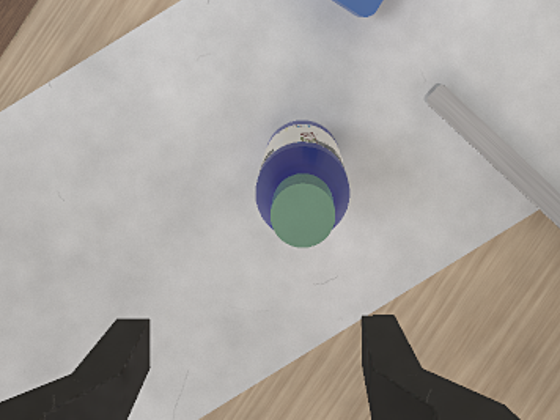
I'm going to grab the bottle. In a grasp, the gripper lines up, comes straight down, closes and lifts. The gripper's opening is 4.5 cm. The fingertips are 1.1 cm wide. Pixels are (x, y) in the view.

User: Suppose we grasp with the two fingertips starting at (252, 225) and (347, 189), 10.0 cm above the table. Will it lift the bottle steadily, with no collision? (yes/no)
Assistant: yes
